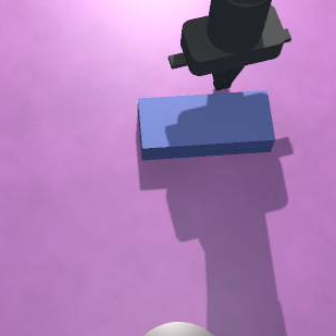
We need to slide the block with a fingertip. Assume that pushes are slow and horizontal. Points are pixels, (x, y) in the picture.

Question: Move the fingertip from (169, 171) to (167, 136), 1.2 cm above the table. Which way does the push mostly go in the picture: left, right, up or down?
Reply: up

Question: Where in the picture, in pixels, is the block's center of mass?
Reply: (204, 125)

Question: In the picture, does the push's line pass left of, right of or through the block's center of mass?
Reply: Left of it

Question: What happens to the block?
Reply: It slides, and turns clockwise by about 20° (seen from above).
